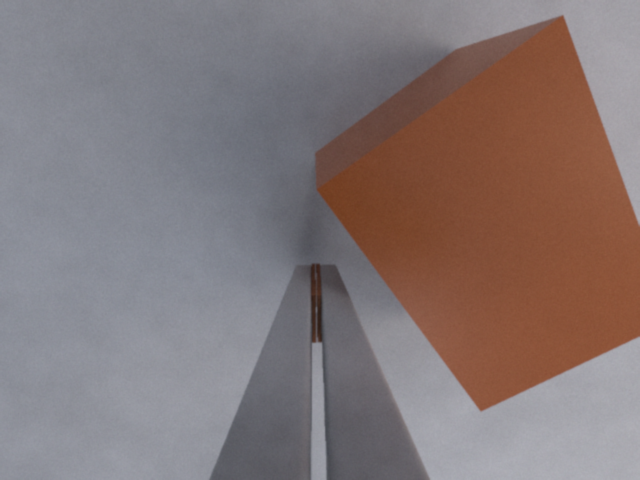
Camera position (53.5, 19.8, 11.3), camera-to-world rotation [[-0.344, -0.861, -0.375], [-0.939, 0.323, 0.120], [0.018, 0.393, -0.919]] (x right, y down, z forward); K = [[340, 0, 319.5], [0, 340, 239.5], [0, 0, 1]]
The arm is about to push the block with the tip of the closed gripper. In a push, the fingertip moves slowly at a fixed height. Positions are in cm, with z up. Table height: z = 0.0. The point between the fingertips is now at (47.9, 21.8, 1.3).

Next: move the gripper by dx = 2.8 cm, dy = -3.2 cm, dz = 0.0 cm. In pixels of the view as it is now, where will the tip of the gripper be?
(384, 175)

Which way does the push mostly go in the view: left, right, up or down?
up

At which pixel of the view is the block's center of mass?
(467, 224)

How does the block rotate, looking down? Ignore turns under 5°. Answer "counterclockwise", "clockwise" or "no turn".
clockwise

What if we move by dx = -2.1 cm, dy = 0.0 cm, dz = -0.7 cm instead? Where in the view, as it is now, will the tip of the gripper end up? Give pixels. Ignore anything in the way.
(335, 320)
